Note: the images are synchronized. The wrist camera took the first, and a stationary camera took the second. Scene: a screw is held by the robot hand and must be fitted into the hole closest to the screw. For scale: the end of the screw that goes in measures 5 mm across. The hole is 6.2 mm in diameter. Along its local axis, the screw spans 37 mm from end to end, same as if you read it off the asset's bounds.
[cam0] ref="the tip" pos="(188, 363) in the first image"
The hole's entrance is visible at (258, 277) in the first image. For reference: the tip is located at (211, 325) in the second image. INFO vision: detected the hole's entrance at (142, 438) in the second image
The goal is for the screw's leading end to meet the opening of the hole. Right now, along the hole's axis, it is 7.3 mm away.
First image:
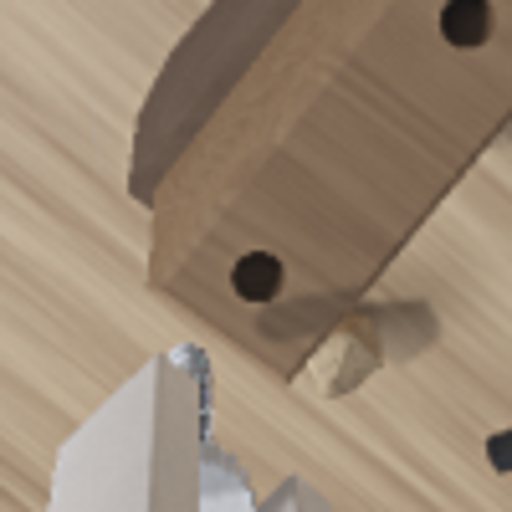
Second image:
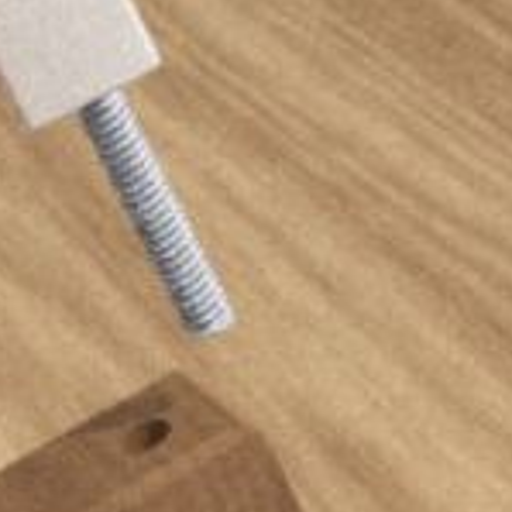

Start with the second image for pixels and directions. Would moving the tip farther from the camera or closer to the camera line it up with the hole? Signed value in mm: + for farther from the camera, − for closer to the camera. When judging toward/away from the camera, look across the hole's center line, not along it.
0
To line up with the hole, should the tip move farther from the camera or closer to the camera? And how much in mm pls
0 mm
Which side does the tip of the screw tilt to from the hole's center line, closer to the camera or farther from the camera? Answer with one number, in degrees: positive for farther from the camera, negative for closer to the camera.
0
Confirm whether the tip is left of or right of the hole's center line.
right
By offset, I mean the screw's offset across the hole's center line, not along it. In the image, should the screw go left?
Yes
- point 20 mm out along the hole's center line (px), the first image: (265, 341)
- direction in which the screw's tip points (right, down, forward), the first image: [-0.02, -0.30, 0.96]
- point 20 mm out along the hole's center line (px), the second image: (53, 265)
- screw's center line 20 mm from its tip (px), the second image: (122, 150)
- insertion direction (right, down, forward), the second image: [0.47, 0.86, 0.22]
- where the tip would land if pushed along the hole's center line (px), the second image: (243, 389)
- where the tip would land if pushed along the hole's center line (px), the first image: (188, 339)
